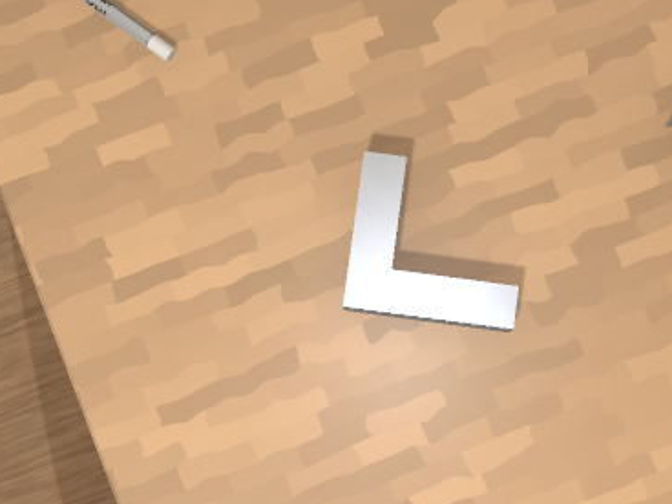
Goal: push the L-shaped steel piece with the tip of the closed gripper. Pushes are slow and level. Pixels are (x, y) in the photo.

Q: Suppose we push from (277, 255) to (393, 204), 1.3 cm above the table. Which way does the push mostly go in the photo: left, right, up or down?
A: right

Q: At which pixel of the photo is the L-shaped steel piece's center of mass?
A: (408, 264)

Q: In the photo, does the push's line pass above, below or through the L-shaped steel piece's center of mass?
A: Above it

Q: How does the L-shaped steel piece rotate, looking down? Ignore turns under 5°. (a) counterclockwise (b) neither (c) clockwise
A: c
